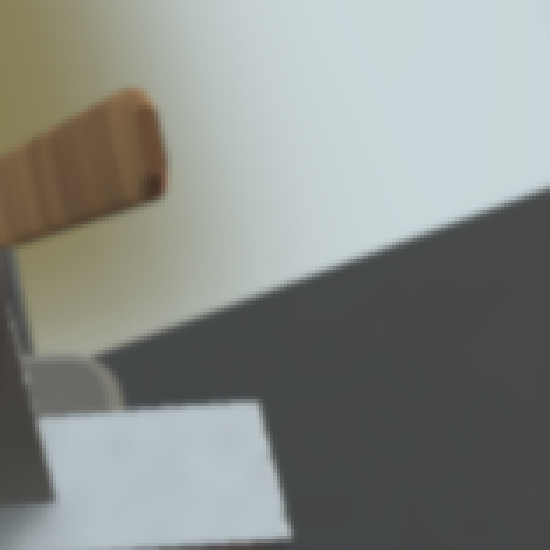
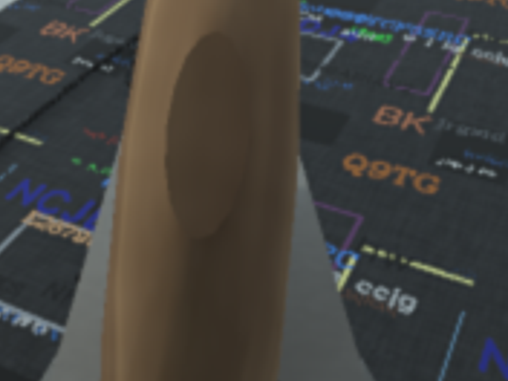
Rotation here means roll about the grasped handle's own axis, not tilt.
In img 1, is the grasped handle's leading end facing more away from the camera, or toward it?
Toward
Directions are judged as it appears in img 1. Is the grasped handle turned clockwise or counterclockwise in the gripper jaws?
Counterclockwise
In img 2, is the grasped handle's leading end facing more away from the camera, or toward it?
Away
